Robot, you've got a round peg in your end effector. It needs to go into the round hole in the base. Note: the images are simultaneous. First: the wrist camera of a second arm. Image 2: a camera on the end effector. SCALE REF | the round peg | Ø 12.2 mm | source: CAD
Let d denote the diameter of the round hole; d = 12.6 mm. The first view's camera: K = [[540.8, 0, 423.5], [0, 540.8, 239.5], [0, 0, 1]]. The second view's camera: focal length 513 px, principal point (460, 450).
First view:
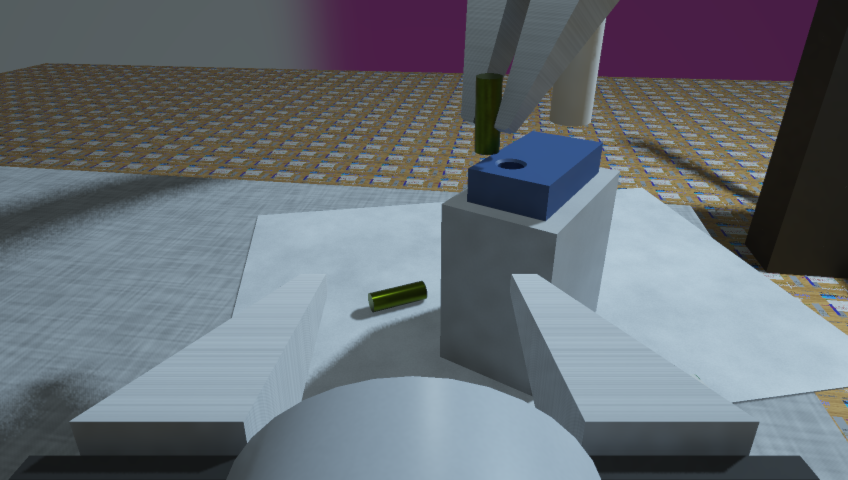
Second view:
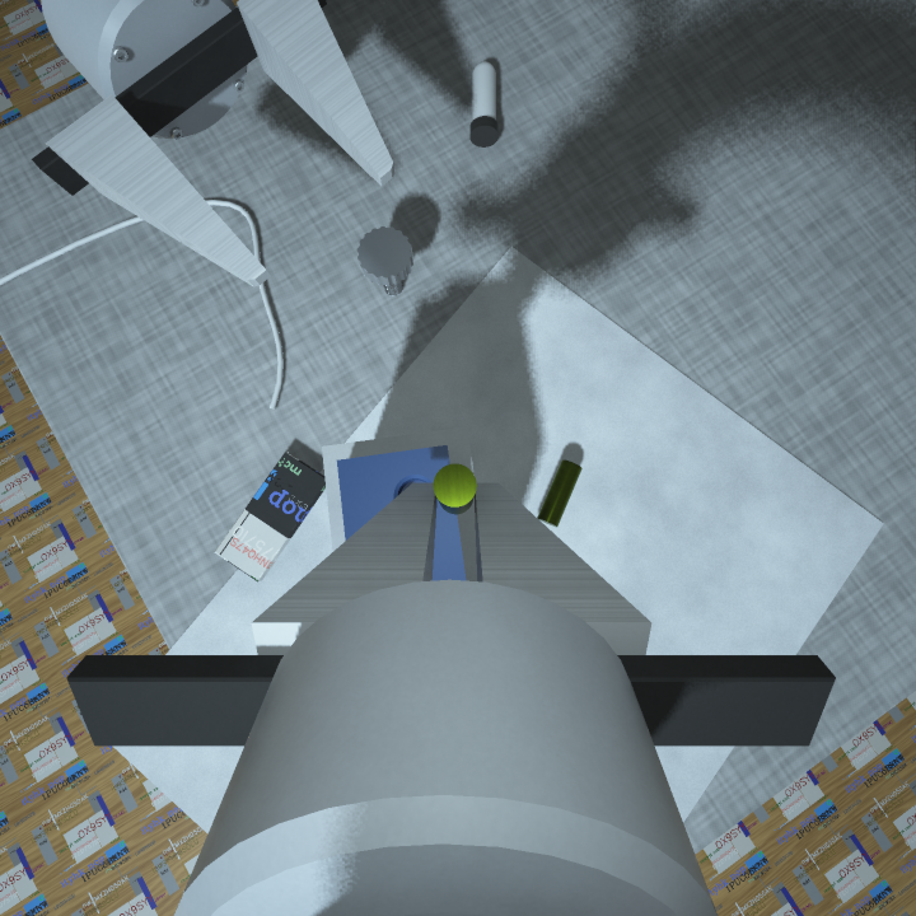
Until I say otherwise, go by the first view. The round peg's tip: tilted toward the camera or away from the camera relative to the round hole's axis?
Away
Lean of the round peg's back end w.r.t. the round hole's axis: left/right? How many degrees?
1° left
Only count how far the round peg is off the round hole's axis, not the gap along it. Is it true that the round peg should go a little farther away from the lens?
No
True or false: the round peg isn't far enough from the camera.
False
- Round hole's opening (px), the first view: (510, 163)
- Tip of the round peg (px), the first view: (486, 150)
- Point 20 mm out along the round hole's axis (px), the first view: (513, 121)
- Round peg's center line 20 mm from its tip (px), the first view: (488, 110)
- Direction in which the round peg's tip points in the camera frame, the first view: [0.02, 0.87, 0.49]
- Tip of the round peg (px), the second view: (456, 496)
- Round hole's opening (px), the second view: (415, 495)
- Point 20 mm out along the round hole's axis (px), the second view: (410, 492)
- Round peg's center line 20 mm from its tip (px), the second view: (455, 490)
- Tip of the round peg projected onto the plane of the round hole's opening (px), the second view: (456, 497)
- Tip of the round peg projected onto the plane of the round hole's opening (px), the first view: (486, 157)
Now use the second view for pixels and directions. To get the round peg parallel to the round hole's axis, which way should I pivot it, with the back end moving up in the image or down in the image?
Down
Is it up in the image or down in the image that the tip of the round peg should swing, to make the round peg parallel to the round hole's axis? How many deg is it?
2° up
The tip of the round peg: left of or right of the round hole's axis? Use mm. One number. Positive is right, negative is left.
+14.5
